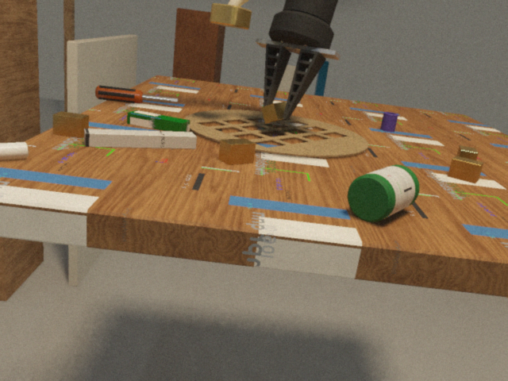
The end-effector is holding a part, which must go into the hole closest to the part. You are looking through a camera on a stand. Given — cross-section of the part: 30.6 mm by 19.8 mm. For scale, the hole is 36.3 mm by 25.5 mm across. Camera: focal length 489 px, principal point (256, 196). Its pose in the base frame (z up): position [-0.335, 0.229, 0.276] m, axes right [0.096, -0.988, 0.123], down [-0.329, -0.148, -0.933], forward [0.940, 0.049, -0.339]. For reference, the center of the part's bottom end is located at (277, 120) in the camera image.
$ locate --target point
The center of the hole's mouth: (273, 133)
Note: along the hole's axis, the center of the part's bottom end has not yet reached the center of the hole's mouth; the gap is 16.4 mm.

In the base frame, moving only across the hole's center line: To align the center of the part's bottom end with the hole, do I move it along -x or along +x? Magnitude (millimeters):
Unclear from this view: somewhere between 16.0 mm -x and 9.0 mm +x. A closer look or another angle would help.
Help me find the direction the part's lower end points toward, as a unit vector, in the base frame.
[-0.19, -0.39, -0.90]
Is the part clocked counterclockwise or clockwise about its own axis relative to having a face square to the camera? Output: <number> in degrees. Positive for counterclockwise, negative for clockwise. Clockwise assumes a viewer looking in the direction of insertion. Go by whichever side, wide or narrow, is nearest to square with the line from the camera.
-32
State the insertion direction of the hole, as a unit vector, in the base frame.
[0.00, 0.00, -1.00]
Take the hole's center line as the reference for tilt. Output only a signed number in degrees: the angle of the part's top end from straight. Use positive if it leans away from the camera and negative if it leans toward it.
13
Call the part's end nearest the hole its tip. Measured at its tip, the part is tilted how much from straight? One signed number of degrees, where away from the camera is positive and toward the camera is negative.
-13°
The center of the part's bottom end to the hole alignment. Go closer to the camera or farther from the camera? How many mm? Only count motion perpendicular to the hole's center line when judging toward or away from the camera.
Unclear from this view: probably between 16.0 mm closer and 10.0 mm farther. I'd look again from closer, or from another side.
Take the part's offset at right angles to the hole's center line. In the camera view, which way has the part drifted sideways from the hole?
To the right
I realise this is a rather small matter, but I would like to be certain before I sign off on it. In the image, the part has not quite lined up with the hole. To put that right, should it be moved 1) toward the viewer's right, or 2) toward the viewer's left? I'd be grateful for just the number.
2
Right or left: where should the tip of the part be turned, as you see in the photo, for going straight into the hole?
left
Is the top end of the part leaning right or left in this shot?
Left.
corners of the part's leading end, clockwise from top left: (265, 123), (277, 120), (290, 117), (277, 120)
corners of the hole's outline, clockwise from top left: (256, 131), (275, 129), (289, 134), (271, 136)
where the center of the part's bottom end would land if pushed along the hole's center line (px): (276, 132)
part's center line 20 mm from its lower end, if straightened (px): (279, 105)
